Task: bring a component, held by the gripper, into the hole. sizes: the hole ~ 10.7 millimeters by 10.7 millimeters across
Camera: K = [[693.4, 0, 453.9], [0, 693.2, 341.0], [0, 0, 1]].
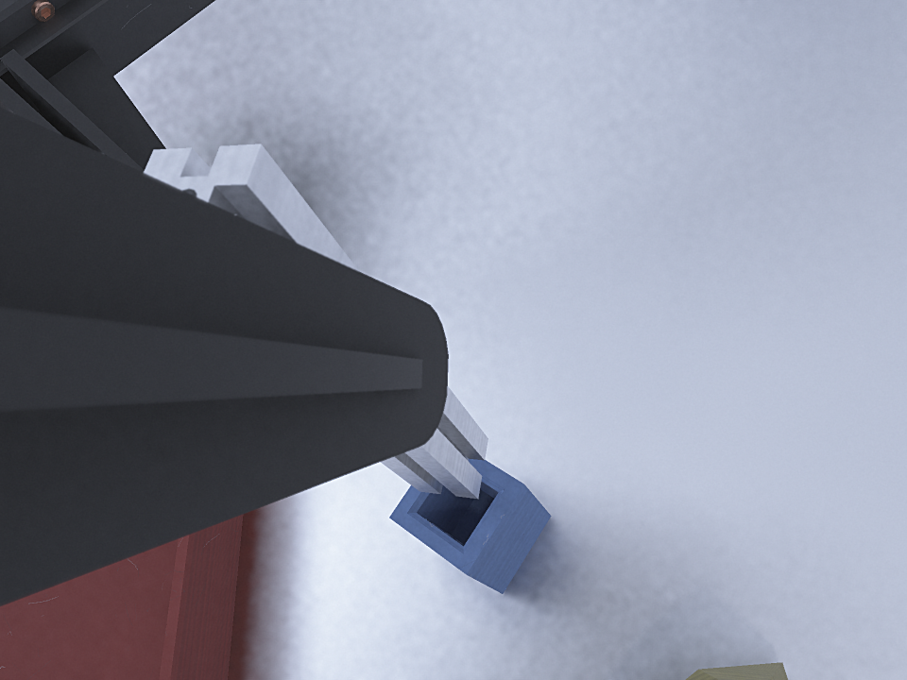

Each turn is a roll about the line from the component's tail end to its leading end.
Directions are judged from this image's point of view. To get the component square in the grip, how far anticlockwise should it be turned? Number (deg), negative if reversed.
0
